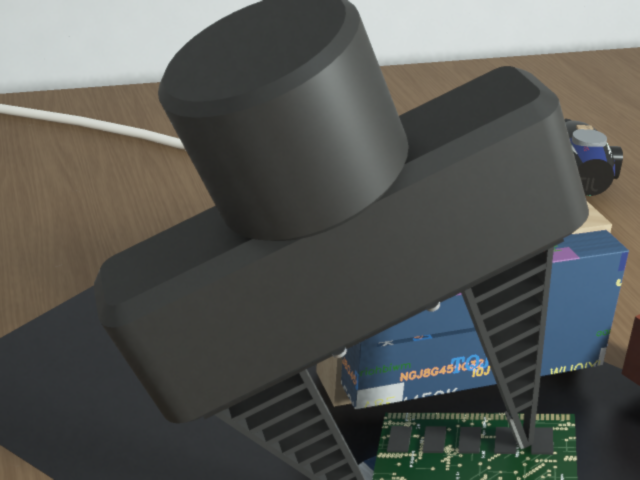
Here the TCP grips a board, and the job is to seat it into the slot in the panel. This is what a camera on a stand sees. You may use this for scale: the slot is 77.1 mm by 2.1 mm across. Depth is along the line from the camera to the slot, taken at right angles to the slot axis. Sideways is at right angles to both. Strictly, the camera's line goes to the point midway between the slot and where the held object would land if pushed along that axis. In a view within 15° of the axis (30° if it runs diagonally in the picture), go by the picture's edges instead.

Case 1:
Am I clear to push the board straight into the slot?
No. Tilt the board's rear end 23° to the right and 17° away from the viewer, pivoting on its leading end. Twist it 10° clockwise, as seen from its rear end. Move the board 14.6 mm to the right and 17.0 mm toward the viewer. Then push it straight in.

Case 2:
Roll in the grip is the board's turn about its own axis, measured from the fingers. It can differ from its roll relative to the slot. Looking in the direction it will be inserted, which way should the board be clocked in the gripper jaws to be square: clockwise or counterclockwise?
Counterclockwise

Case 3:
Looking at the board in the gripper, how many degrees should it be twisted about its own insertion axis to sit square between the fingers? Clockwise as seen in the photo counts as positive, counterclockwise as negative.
-16°
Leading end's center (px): [478, 414]
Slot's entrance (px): [462, 331]
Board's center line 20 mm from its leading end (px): [475, 446]
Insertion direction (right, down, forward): [-0.32, -0.50, 0.81]
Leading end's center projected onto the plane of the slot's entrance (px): [451, 374]
